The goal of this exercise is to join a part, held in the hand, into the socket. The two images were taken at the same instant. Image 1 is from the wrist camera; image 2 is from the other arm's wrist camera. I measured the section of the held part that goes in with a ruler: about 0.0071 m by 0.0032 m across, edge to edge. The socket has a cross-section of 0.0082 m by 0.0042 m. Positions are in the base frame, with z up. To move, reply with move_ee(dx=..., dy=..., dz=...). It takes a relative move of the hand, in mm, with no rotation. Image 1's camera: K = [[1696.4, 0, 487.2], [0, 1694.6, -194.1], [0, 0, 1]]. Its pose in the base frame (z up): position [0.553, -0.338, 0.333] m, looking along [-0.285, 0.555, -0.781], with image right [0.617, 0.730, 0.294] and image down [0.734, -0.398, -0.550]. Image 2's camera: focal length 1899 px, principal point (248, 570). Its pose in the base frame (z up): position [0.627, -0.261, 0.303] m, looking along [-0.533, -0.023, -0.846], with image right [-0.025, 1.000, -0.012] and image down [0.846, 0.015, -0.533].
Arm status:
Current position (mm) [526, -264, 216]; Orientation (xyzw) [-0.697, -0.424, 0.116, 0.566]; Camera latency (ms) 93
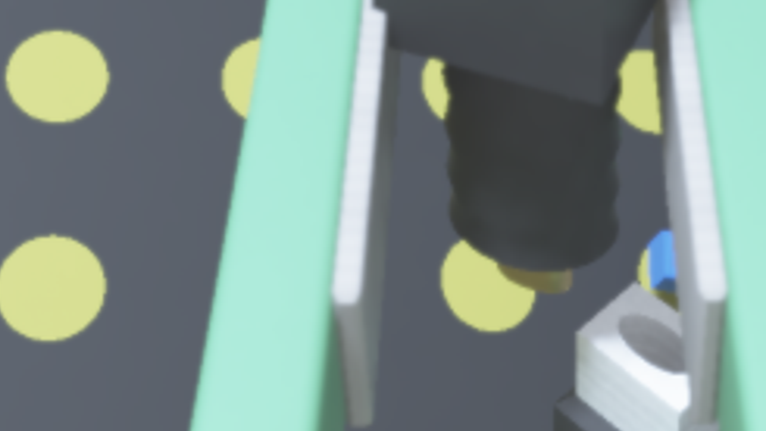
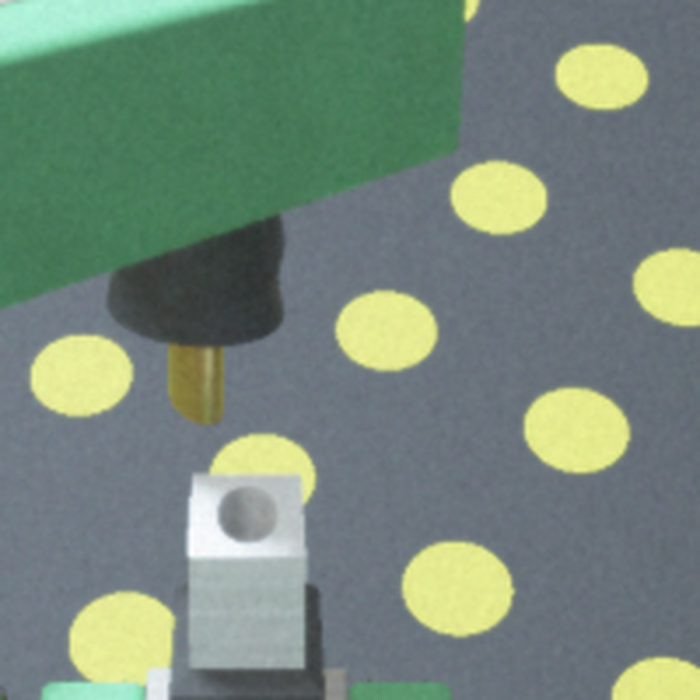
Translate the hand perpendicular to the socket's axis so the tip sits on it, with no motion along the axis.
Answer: move_ee(dx=10, dy=4, dz=5)
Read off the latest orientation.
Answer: [-0.697, -0.424, 0.116, 0.566]
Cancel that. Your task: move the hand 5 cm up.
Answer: move_ee(dx=0, dy=0, dz=50)
